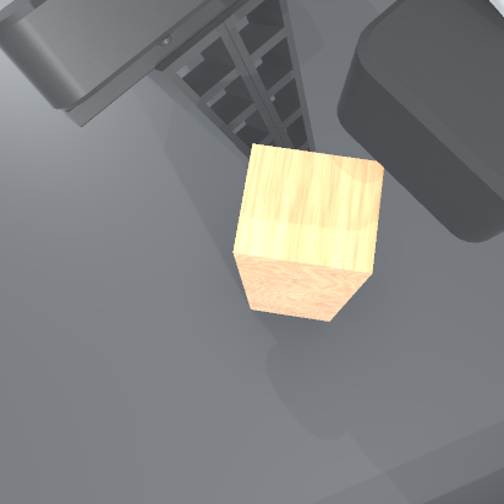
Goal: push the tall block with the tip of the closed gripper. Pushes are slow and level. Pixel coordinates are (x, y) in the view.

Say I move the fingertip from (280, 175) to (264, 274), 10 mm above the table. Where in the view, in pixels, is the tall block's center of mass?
(300, 254)

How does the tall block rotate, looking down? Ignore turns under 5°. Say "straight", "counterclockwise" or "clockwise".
counterclockwise
